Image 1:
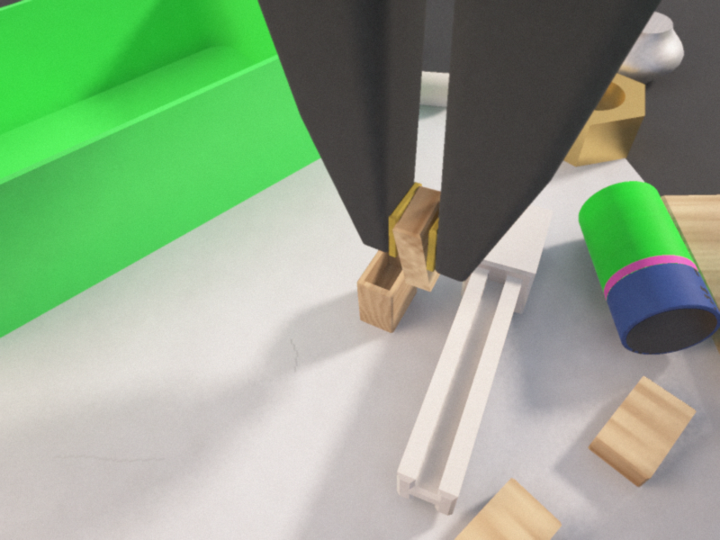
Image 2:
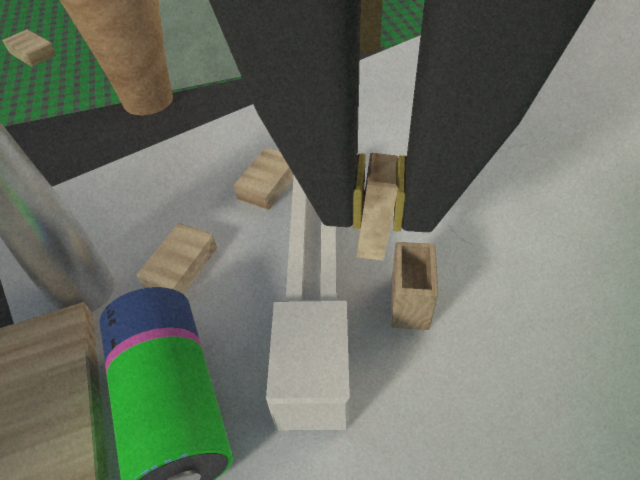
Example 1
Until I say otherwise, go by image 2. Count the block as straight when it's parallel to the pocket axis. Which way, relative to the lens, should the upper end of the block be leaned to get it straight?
Toward the lens
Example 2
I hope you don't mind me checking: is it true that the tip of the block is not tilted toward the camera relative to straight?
No
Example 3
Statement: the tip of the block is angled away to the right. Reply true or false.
false
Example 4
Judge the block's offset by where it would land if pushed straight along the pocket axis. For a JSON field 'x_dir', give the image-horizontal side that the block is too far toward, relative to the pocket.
left
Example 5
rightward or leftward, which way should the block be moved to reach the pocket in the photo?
rightward
